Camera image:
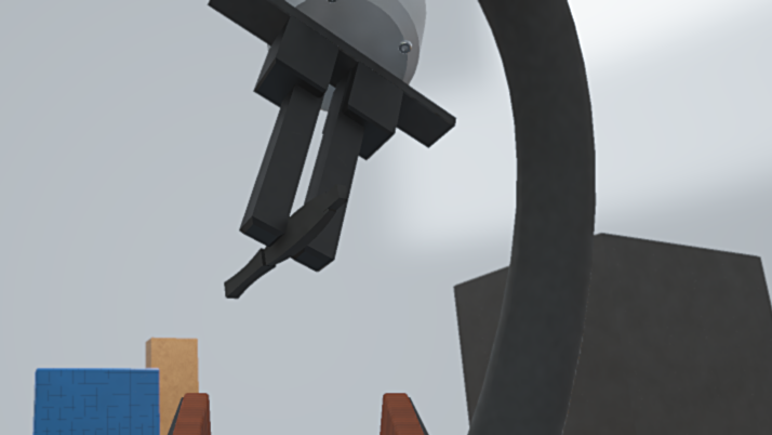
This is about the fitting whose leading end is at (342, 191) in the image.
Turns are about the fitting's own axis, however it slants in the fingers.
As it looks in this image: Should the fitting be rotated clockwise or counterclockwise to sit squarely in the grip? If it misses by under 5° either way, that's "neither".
clockwise
